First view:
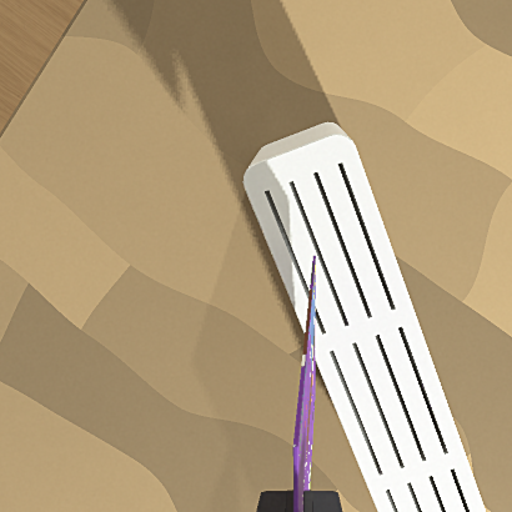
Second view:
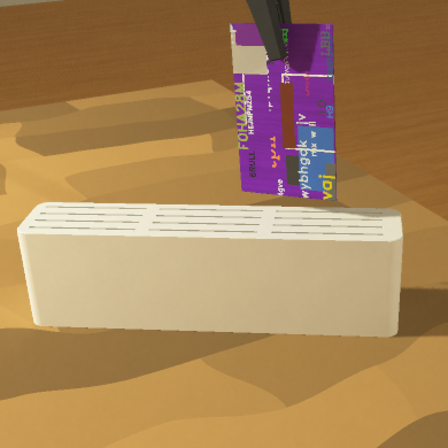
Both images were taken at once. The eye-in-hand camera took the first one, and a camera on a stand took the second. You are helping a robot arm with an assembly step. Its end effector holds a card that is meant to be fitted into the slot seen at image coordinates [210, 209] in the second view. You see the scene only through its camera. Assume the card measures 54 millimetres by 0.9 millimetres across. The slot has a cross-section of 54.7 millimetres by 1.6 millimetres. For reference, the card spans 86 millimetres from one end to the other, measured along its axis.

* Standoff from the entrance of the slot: 7.9 mm
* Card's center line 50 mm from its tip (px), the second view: (283,99)
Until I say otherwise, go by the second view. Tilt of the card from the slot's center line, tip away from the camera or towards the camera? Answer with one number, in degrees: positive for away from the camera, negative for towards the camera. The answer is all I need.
-5
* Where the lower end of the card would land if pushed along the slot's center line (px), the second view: (288,210)
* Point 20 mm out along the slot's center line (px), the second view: (208,174)
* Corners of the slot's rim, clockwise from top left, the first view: (329,353), (334,351), (382,472), (378,474)
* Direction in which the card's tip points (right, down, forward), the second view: [0.05, 0.91, 0.40]
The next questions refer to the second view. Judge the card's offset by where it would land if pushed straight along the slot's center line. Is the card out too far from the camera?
No
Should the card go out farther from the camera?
Yes
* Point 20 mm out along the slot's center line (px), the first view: (363,451)
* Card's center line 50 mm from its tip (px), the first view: (306,433)
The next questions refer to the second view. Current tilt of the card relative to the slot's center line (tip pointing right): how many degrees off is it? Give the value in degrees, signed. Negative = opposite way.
2
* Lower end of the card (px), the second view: (288,195)
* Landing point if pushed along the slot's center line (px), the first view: (313,320)
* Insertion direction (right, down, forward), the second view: [0.02, 0.88, 0.47]
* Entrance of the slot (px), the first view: (356,414)
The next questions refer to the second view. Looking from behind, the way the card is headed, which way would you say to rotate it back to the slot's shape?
Counterclockwise.
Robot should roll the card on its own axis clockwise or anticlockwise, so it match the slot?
anticlockwise
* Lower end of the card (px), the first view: (314,330)
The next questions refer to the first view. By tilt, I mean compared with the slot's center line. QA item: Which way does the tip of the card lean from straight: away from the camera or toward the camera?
The tip leans 3° toward the camera.
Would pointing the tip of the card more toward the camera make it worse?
Yes
